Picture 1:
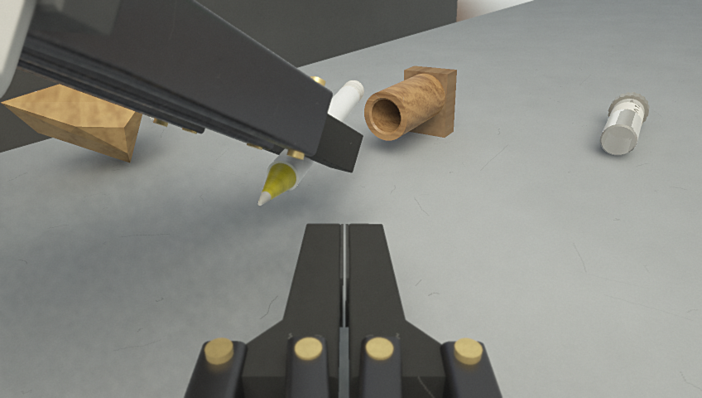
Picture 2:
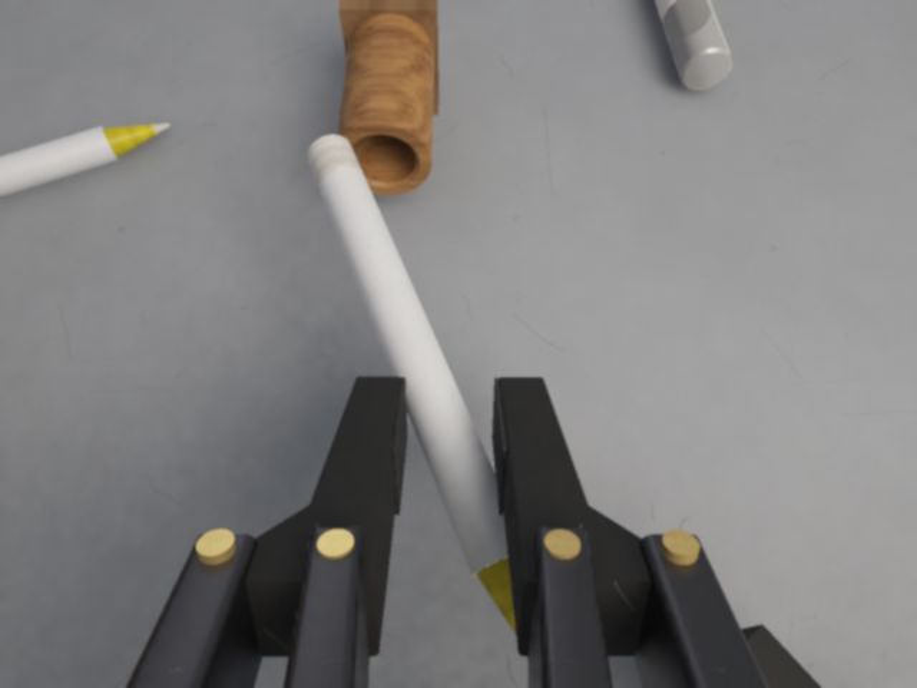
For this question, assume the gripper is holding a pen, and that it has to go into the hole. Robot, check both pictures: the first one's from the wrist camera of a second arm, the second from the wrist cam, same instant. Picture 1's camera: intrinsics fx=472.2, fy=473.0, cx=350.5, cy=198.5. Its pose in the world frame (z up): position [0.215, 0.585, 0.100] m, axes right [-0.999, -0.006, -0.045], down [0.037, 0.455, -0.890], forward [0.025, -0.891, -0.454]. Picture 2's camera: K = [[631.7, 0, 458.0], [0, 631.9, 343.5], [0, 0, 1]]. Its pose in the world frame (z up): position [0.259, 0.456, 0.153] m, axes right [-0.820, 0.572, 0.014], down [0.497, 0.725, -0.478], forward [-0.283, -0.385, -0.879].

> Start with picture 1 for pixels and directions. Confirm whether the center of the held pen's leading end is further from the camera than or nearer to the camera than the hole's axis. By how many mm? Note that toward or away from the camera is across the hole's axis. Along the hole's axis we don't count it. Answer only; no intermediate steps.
Further, 3 mm
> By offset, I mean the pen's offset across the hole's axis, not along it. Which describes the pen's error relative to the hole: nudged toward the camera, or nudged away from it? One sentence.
It's nudged away from the camera.
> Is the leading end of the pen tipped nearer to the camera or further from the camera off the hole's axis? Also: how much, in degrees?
Further, 19°
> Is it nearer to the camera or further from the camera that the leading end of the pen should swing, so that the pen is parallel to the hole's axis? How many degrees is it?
Nearer, 19°
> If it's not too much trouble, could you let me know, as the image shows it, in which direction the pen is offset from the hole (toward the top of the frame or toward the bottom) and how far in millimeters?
Toward the top of the frame, 19 mm
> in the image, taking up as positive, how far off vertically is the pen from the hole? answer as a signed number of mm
+19 mm
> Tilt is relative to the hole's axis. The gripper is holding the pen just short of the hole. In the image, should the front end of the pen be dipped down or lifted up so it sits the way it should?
down
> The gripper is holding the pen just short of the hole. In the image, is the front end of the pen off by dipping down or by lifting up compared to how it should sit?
up
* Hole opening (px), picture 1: [384, 116]
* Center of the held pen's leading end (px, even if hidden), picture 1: [354, 90]
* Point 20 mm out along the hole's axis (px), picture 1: [364, 127]
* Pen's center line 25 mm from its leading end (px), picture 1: [342, 104]
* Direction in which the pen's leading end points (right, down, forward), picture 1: [0.23, -0.46, 0.86]
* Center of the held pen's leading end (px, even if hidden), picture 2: [328, 150]
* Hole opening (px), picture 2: [383, 162]
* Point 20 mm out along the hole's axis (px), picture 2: [379, 219]
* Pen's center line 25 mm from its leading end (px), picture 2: [359, 225]
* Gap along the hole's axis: 11 mm
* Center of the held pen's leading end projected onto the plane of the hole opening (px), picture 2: [332, 118]
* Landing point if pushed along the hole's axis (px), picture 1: [365, 85]
